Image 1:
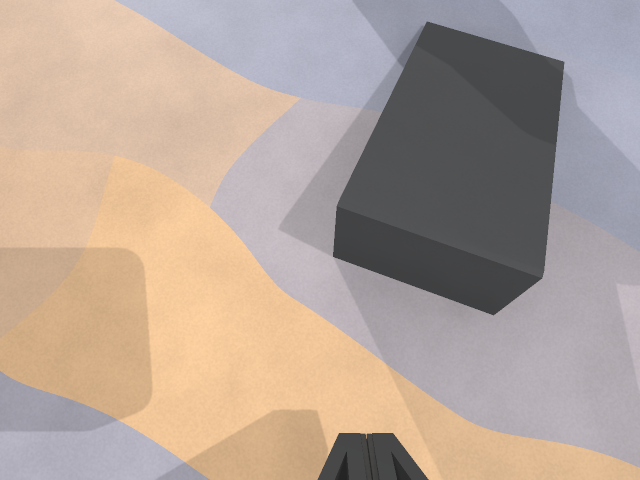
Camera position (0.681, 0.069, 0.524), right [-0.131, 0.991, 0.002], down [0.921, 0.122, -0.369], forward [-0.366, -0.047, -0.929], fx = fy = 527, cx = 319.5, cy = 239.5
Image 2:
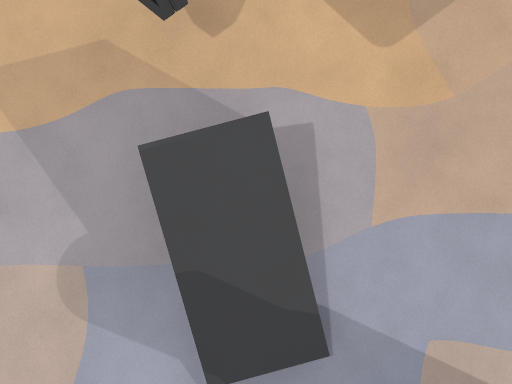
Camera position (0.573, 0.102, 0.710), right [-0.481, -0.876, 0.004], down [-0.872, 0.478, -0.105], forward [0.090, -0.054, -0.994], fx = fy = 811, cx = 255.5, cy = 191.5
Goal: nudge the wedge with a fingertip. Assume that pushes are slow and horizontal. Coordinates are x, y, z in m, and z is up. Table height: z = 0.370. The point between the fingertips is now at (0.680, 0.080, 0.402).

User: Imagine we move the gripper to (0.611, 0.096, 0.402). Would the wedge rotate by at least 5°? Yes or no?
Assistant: No

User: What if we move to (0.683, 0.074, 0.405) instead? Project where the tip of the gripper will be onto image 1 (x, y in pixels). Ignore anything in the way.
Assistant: (336, 465)

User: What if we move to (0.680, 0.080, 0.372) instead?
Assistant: (356, 453)
